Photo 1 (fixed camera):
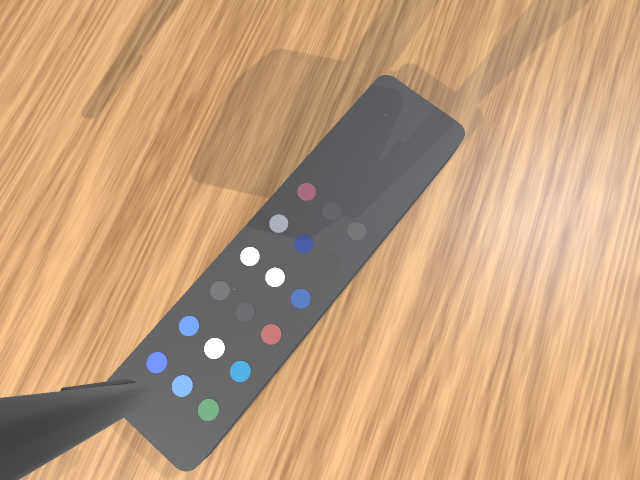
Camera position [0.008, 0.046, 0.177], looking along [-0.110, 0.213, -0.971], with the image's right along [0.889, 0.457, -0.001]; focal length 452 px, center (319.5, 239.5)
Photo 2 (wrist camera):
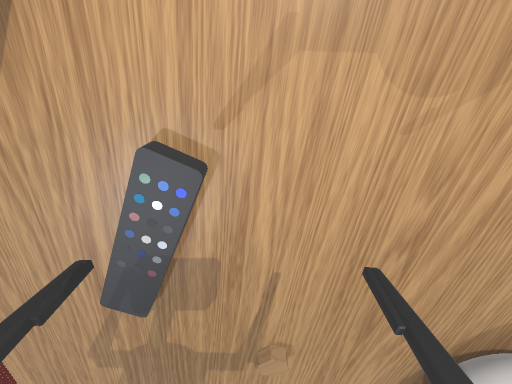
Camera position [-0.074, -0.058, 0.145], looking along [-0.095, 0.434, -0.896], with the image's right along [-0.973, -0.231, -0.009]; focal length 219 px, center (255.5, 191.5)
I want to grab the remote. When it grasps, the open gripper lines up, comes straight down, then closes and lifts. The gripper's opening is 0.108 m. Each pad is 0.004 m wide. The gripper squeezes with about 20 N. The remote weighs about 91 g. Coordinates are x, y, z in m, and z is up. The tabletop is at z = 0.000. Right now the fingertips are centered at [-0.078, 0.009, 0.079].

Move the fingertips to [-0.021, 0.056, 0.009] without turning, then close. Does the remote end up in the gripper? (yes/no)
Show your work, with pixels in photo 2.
Open fingertips: [84, 226] and [227, 230]
Their height above the table: 0.009 m
Way in: clear.
The fingers overlap it by 0.008 m from their tips.
Width at the pads: 0.047 m
Once gripped, the pads press on it about 25° from head-on.
Weight: about 91 g
Center of mass: [147, 243], 0.016 m horizontally from the middle of where it's gripped
The pads can hold that.
Answer: yes

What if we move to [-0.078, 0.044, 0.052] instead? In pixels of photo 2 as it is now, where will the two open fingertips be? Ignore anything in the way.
[131, 271] and [316, 276]

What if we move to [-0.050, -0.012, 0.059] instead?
[54, 179] and [304, 185]

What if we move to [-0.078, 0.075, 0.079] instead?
[104, 353] and [308, 358]

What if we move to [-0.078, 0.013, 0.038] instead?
[142, 214] and [329, 219]

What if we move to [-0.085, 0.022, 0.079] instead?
[115, 287] and [366, 293]

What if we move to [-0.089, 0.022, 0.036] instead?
[163, 229] and [340, 233]

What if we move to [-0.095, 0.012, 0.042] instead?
[169, 224] and [359, 229]
